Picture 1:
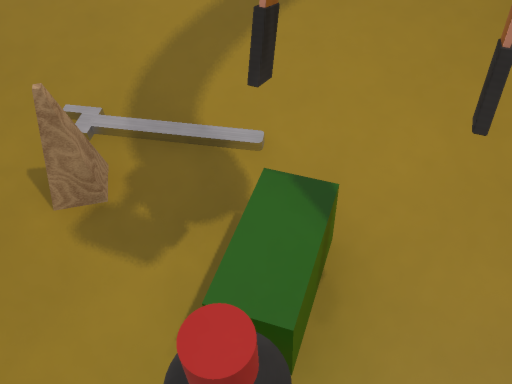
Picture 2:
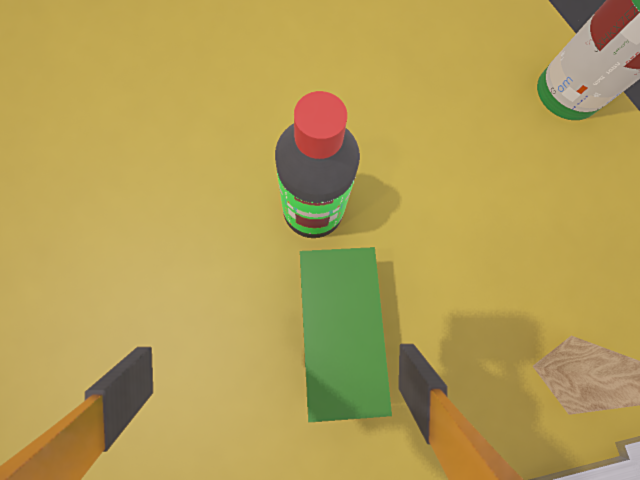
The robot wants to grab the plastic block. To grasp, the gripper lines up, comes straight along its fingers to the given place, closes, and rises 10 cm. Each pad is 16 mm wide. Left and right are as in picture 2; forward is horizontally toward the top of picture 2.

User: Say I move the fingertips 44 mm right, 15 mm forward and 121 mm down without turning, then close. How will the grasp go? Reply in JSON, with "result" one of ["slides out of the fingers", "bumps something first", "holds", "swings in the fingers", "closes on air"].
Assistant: {"result": "holds"}
